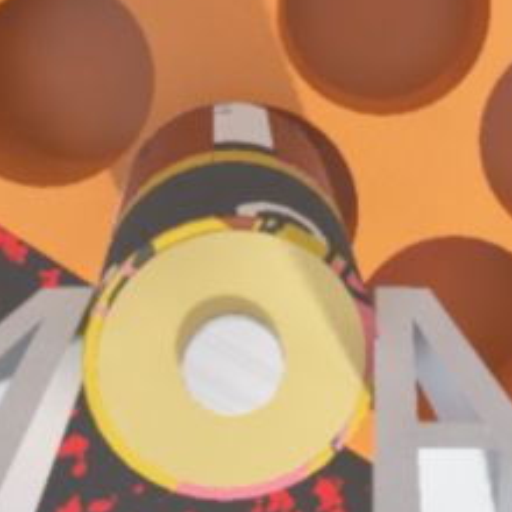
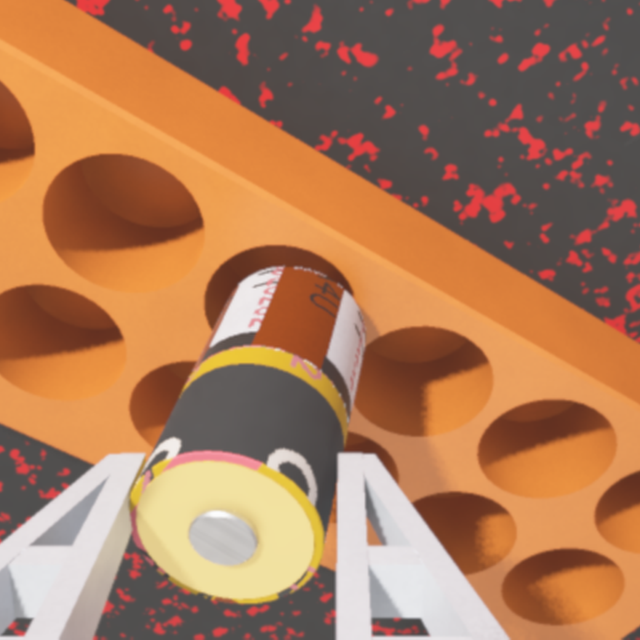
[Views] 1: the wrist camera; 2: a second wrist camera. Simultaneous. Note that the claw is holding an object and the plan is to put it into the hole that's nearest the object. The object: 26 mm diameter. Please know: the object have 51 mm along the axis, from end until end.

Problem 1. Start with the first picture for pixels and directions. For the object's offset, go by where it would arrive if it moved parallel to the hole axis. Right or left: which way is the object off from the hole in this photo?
It's off to the left.
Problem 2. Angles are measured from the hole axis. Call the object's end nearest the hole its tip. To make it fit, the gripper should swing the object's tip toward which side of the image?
Right
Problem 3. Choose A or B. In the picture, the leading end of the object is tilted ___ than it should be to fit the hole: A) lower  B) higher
B
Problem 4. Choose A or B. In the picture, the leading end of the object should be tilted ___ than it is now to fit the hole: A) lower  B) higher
A
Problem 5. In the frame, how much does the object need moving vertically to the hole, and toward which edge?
1.8 mm, toward the bottom edge
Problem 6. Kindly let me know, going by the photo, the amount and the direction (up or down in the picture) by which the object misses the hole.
Up, 1.8 mm
